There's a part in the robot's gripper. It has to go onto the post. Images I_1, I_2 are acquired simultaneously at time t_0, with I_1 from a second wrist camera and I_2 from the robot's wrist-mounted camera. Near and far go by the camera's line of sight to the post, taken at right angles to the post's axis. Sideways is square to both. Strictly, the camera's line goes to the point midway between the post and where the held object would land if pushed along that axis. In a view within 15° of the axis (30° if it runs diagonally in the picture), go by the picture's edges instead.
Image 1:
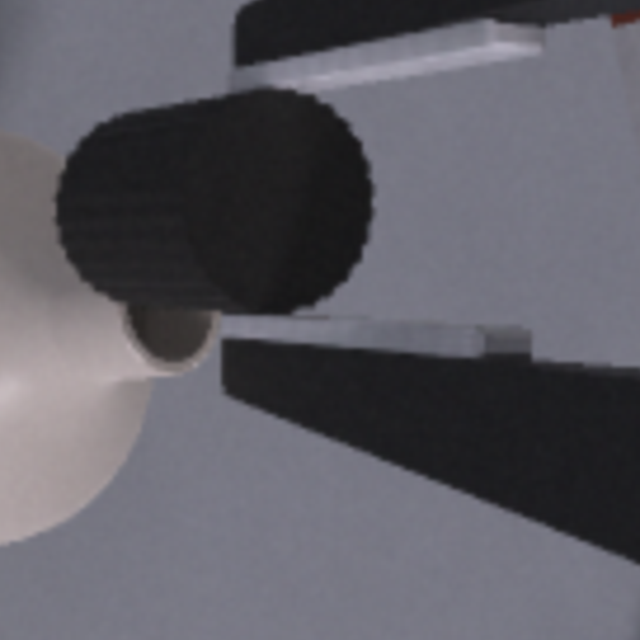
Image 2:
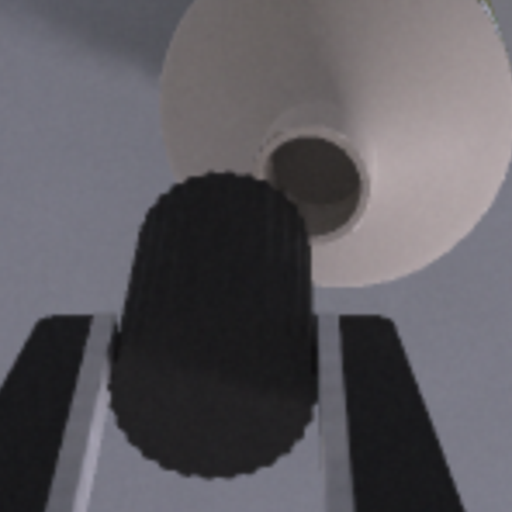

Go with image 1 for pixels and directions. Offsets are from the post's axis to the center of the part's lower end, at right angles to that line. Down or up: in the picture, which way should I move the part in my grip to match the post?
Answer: down

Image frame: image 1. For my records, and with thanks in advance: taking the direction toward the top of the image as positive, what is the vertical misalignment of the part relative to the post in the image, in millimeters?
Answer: +10.4 mm

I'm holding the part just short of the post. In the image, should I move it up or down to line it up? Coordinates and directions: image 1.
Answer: down

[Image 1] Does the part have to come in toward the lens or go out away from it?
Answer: out

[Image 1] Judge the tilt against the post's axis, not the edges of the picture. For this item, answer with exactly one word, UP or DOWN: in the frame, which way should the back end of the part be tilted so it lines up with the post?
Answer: UP

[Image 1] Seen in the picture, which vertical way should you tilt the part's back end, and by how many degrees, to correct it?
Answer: Up, 5°

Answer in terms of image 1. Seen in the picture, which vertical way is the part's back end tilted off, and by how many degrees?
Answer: Down, 5°

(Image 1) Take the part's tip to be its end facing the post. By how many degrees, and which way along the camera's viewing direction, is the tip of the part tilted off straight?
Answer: 13° away from the camera
